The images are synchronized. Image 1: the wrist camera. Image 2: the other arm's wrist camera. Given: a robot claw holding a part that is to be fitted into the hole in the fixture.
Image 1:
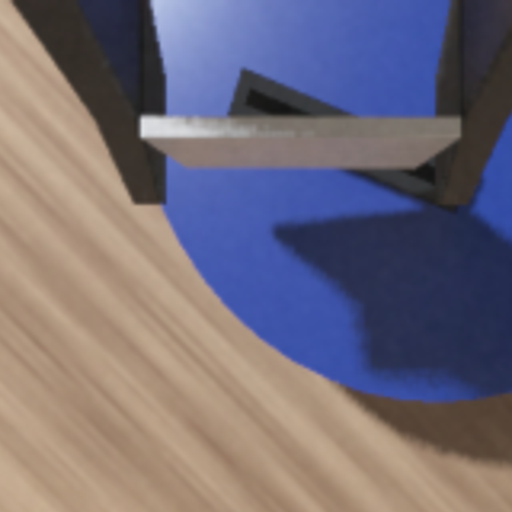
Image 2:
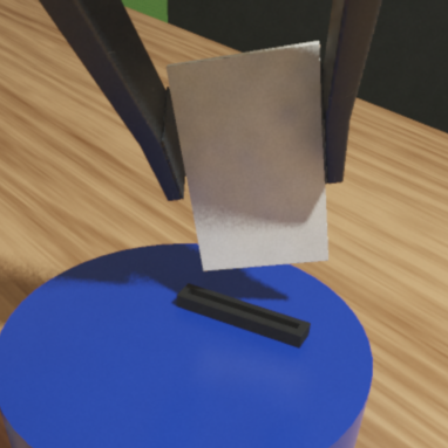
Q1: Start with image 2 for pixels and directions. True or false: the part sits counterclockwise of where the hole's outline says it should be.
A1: True.
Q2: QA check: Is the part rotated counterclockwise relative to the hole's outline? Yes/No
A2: Yes
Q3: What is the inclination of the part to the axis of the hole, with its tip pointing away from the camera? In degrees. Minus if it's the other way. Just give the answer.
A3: -4
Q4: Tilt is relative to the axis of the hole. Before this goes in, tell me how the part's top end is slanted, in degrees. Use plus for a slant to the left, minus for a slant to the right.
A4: +10°
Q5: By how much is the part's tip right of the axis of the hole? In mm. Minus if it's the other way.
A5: 7
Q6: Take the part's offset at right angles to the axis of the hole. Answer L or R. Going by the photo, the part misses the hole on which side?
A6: R
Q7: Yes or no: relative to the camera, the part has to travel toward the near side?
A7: Yes
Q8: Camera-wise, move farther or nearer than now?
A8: Nearer
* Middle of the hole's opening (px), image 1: (348, 139)
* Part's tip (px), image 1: (300, 161)
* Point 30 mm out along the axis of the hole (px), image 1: (322, 111)
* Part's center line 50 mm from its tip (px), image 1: (300, 136)
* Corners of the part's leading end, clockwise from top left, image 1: (186, 153), (415, 153), (414, 168), (186, 168)
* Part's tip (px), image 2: (265, 264)
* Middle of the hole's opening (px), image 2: (242, 307)
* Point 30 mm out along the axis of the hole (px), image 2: (247, 230)
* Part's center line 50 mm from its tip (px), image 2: (247, 108)
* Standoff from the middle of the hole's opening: 15 mm
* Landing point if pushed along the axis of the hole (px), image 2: (261, 300)
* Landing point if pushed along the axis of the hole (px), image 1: (314, 171)
